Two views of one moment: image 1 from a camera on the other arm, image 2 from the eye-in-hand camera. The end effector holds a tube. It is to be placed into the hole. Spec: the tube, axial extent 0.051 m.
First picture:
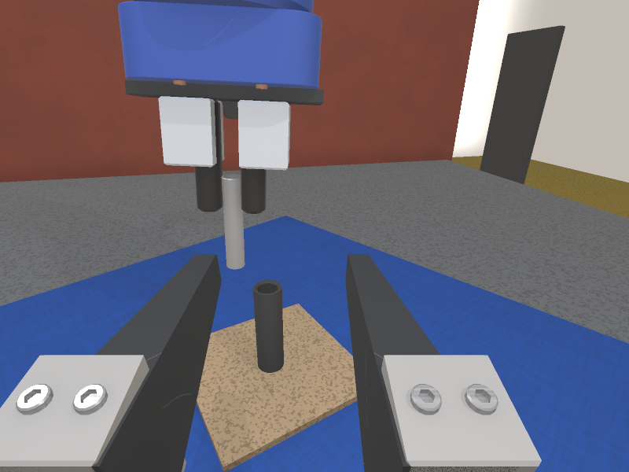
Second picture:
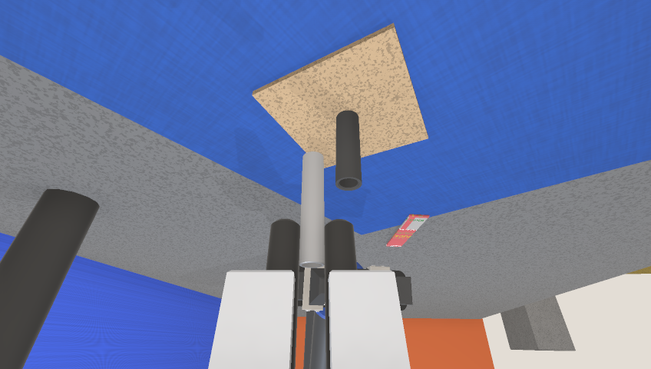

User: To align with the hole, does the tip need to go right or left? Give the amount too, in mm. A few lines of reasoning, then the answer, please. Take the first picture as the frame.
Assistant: Tip at (235, 264), hole at (267, 287)
Gap along the axis ≈ 0.4 mm
Pushed straight in, it lands at (235, 265)
Its miss has a component of 30.0 px left
Scale that way ≈ 1.88 px/mm
Offset = 30.0 / 1.88 = 16.0 mm
Answer: Right, 16.0 mm

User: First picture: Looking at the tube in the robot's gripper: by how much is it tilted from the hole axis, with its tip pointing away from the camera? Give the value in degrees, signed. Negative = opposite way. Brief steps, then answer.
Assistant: Tip at (235, 264)
50 mm back along its center line: (231, 178)
If it were straight, that would be at (228, 177)
The difference has a component of 0.8 px toward the camera
At about 0.48 px/mm, that's 0.8 / 0.48 = 1.7 mm
Its rear end leans asin(1.7 / 50) = 2° that way, so its tip points away from the camera
Answer: 2

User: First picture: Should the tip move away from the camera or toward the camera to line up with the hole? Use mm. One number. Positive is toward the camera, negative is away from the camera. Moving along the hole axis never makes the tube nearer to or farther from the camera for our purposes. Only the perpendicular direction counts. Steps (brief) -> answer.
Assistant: The first picture: tip at (235, 264), hole at (267, 287)
The second picture: tip at (313, 157), hole at (348, 184)
Let g be the gap along the axis, d the offset away from the first picture's camera, and s the offset to the right in the first picture
s ≈ -15.9 mm
In the first picture it looks 13.6 mm out along the axis: 0.85 g + 0.52 d + 0.03 s = 13.6
In the second picture it looks -13.1 mm out along the axis: 0.85 g - 0.52 d - 0.02 s = -13.1
Solving: g = 0.4 mm, d = 26.4 mm
Answer: 26.4
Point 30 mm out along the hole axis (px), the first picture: (264, 232)
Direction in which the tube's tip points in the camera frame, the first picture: [-0.05, 0.90, 0.43]
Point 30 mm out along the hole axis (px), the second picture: (349, 235)
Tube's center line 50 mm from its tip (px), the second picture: (311, 262)
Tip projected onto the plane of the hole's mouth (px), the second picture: (313, 157)

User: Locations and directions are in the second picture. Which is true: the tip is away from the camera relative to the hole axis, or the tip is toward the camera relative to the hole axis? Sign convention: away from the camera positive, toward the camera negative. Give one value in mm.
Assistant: -24.5

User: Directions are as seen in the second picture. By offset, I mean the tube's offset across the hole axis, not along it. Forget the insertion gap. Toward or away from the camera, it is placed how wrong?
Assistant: Too much toward the camera
